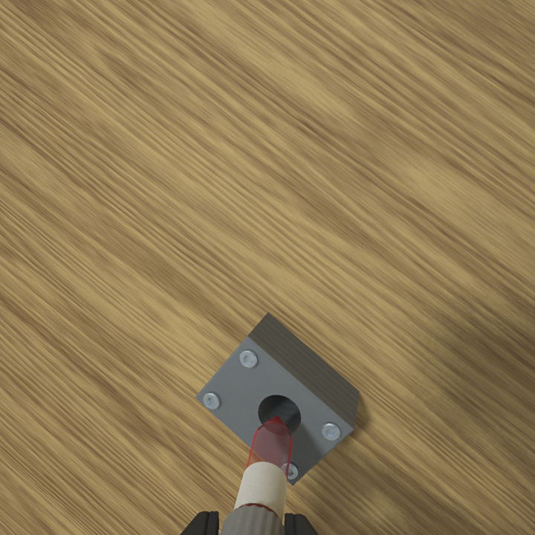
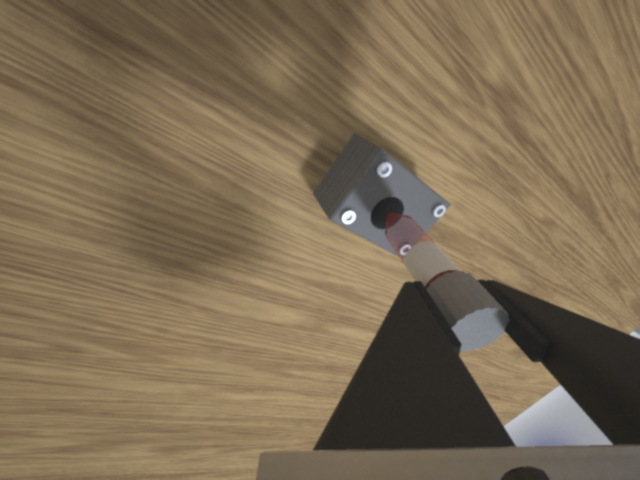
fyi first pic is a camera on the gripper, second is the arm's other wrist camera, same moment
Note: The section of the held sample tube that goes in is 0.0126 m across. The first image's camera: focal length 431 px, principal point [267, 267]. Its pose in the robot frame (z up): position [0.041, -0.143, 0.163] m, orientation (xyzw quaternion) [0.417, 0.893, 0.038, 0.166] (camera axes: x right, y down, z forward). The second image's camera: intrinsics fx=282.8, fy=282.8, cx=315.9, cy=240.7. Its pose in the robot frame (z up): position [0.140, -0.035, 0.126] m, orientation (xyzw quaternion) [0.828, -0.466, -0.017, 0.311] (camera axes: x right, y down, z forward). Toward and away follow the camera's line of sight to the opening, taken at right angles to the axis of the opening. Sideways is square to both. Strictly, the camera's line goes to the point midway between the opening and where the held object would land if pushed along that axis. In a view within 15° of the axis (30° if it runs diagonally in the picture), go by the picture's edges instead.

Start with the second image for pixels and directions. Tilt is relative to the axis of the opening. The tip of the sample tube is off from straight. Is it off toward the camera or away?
away
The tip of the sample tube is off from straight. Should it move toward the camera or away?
toward
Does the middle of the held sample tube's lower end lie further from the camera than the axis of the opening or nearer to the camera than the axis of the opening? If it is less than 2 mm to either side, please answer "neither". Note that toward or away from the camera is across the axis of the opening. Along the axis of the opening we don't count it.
neither
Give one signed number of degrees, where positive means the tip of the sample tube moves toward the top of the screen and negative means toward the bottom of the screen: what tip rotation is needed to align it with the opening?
-5
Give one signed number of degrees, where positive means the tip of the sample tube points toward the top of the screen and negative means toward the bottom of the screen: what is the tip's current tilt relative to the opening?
5
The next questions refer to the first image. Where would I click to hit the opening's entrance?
[279, 415]
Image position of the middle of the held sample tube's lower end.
[277, 419]
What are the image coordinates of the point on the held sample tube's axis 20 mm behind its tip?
[269, 457]
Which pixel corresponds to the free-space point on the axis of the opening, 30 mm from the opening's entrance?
[254, 470]
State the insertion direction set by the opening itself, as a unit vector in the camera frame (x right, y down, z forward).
[0.27, -0.21, 0.94]
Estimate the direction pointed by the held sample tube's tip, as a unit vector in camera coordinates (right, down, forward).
[0.14, -0.23, 0.96]
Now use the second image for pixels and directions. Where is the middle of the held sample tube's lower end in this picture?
[390, 216]
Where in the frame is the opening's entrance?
[387, 213]
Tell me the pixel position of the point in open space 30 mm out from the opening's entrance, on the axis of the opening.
[427, 252]
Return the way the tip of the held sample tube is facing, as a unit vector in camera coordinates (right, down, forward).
[-0.13, -0.53, 0.84]
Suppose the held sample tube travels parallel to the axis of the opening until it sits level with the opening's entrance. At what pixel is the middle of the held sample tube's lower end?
[387, 213]
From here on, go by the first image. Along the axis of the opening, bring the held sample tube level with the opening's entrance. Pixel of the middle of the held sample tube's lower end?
[279, 415]
